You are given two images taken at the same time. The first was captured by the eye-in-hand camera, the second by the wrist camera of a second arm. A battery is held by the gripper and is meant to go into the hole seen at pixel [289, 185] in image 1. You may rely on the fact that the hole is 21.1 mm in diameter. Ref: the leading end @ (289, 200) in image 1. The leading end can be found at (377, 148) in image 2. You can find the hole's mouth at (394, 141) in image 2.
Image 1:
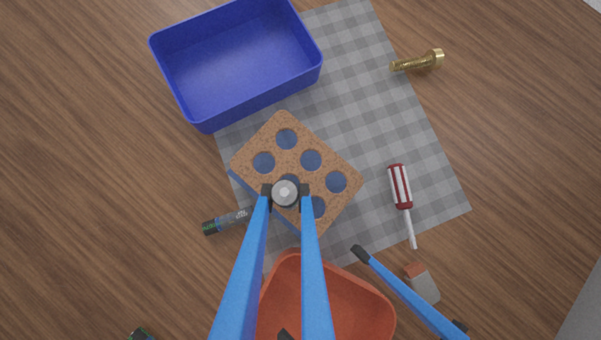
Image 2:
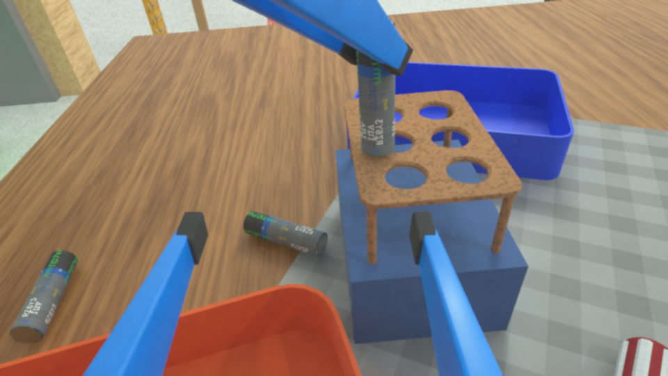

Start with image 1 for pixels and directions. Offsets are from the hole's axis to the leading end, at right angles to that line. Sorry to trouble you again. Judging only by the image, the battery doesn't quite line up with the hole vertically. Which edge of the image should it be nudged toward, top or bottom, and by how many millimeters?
Top, 14.4 mm
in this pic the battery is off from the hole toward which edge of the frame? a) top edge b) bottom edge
b
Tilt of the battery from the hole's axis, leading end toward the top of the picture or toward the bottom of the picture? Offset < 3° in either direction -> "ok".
ok
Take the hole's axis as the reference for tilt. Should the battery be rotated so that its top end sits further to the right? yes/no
yes
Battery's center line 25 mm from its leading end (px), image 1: (287, 198)
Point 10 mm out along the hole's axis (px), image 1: (289, 184)
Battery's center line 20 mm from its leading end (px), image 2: (377, 114)
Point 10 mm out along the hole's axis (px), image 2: (395, 125)
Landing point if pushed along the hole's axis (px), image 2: (377, 152)
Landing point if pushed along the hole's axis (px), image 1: (289, 200)
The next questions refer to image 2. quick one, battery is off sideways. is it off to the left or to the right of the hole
to the left
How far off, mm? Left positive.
9.1 mm
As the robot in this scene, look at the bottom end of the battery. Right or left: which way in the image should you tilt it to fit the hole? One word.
left
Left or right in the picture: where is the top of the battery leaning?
Left
